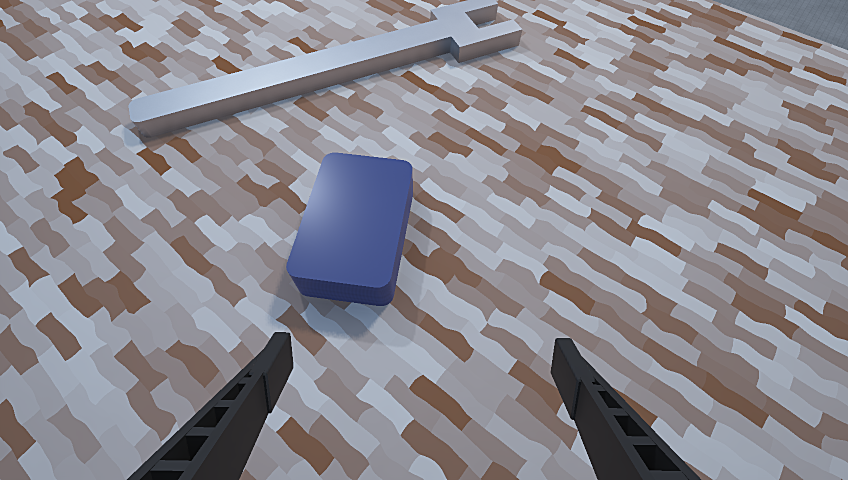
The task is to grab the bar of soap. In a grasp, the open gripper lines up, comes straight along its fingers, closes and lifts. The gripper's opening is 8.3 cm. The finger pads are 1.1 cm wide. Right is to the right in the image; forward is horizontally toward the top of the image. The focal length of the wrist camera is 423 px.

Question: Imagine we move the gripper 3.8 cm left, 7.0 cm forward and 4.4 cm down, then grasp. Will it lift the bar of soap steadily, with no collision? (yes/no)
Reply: yes

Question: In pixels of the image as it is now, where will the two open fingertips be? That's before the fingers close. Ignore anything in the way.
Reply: (261, 233) and (430, 237)
